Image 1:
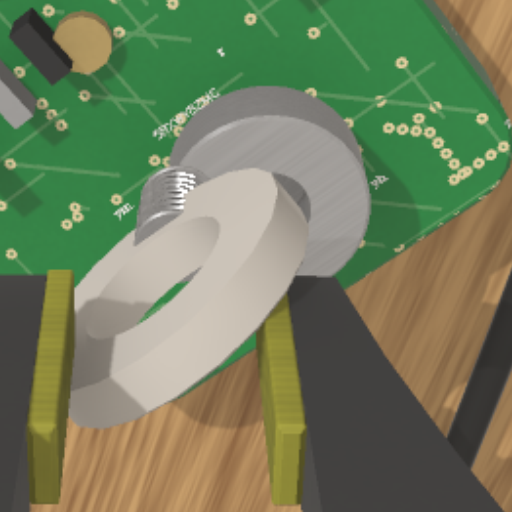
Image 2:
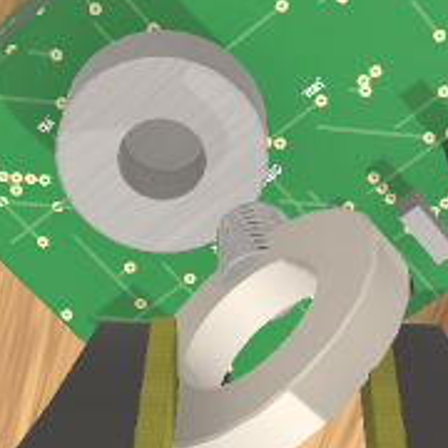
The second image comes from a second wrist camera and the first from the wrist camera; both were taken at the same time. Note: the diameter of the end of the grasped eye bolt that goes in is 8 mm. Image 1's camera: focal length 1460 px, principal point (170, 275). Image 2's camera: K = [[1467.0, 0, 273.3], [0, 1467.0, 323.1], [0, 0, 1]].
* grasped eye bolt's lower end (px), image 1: (180, 199)
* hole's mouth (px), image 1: (268, 211)
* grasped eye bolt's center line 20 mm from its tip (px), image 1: (168, 296)
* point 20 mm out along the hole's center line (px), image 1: (277, 306)
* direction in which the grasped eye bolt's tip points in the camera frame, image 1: [0.06, -0.48, 0.88]
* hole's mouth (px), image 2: (161, 159)
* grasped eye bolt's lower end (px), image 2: (254, 235)
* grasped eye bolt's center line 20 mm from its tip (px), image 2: (266, 340)
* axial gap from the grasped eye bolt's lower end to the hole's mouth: 7.4 mm
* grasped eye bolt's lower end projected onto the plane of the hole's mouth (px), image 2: (253, 203)
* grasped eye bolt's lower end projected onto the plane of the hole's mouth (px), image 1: (180, 168)
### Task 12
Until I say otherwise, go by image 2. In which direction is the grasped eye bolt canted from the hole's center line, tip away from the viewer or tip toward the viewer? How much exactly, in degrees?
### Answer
1° toward
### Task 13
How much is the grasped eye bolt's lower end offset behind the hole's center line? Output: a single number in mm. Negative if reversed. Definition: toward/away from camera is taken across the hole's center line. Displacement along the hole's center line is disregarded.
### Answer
4.4
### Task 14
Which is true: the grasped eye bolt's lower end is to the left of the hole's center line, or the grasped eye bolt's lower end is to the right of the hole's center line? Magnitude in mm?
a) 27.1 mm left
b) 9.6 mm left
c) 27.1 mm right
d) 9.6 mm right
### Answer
d
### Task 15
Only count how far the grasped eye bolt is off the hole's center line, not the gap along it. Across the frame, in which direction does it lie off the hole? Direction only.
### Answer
right
